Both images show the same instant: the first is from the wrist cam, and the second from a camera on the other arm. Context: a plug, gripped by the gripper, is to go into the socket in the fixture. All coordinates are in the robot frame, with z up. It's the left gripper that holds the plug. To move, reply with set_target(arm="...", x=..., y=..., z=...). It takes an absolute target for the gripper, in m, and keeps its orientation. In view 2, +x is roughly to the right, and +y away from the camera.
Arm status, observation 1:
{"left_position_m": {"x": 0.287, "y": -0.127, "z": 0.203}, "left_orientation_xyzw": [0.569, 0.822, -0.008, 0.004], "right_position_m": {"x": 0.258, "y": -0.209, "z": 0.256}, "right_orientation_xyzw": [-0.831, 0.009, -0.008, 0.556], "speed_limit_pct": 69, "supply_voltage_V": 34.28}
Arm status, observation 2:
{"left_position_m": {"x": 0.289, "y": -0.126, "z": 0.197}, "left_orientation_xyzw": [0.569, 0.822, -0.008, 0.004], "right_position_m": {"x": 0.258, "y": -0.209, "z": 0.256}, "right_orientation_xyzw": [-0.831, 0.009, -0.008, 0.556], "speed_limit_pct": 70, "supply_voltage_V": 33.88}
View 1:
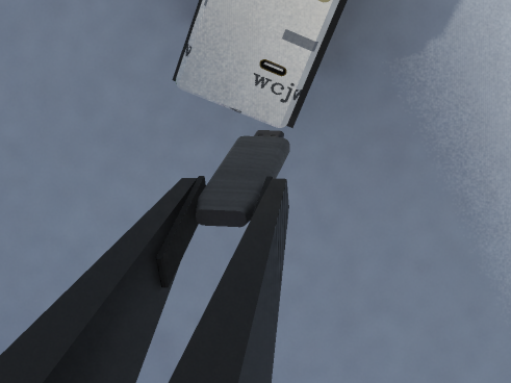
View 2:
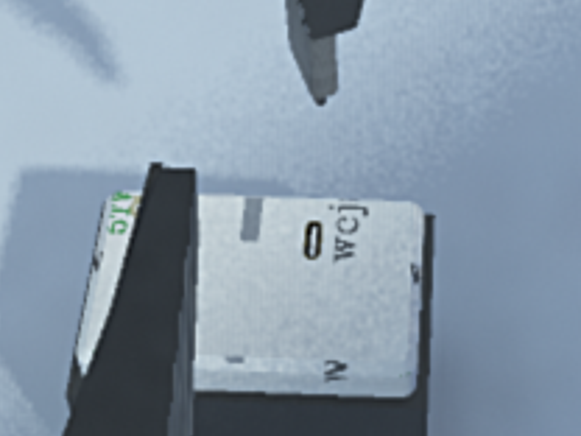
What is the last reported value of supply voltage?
33.88 V
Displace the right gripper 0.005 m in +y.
set_target(arm="right", x=0.258, y=-0.204, z=0.256)
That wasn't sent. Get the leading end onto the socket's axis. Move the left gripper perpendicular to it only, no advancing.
set_target(arm="left", x=0.287, y=-0.134, z=0.197)
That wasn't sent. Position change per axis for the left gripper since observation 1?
{"x": 0.002, "y": 0.001, "z": -0.006}
